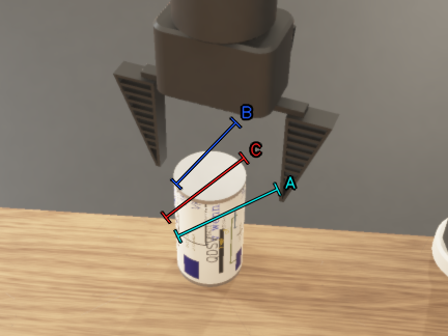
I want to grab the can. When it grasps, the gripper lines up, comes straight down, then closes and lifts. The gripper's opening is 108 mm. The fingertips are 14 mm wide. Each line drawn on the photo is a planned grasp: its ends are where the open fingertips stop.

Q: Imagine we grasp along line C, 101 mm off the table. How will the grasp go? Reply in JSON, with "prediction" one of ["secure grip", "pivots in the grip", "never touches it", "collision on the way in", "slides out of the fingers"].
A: {"prediction": "secure grip"}
